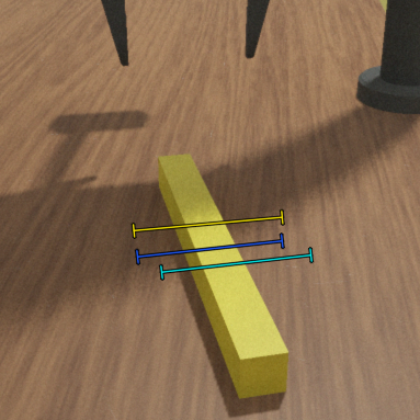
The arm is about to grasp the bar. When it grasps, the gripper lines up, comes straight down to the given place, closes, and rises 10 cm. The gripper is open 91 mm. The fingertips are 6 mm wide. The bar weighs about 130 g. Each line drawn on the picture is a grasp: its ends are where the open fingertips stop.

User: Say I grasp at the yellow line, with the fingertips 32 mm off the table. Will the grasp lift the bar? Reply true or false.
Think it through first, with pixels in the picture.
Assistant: Open fingertips: [133, 230] and [282, 217]
Way in: clear.
Between the pads: nothing. They close 8 mm short of it.
Answer: false
